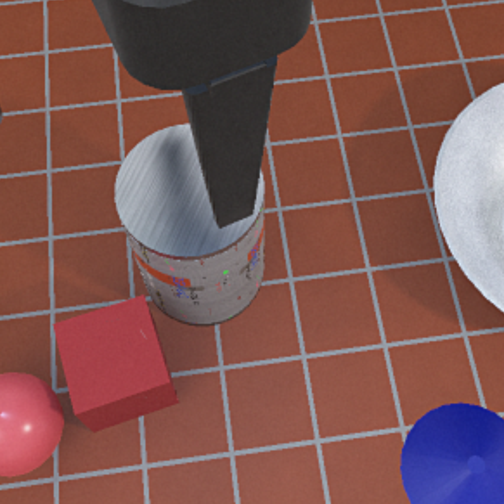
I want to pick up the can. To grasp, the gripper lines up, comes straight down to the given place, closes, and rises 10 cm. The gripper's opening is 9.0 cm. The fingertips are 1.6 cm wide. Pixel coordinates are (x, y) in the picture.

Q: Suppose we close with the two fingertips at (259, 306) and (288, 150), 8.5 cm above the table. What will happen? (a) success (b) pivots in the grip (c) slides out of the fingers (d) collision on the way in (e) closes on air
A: c
